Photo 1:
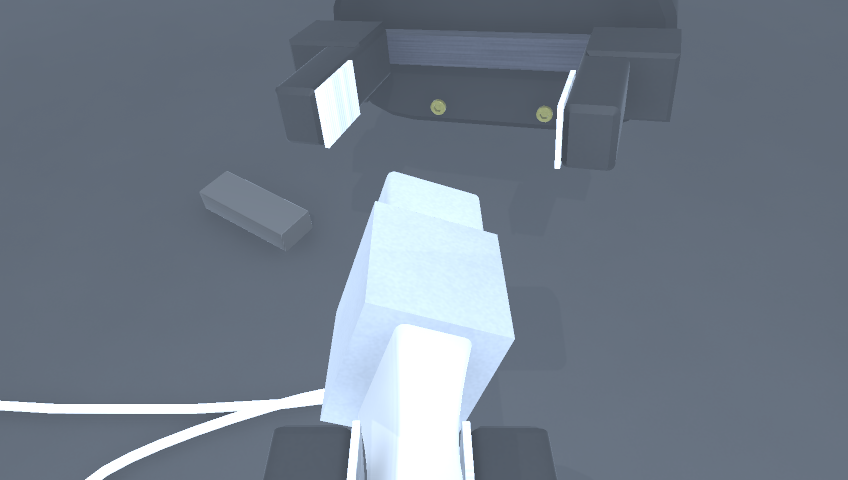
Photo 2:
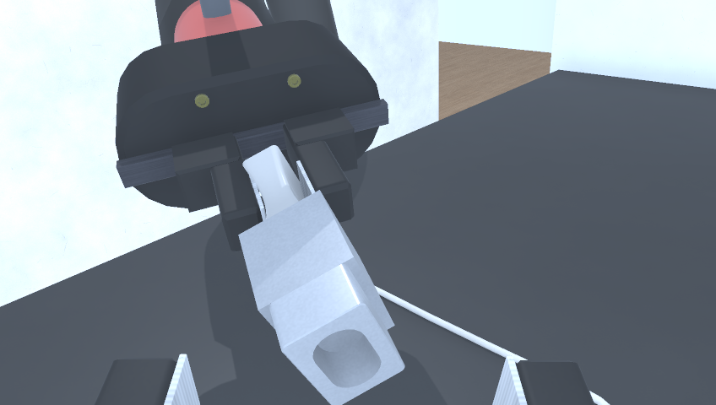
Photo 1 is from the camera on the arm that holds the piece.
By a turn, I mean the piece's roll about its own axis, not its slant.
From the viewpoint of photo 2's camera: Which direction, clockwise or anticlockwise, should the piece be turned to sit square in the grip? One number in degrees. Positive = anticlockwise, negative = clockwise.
-17.7
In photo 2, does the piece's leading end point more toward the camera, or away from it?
Toward
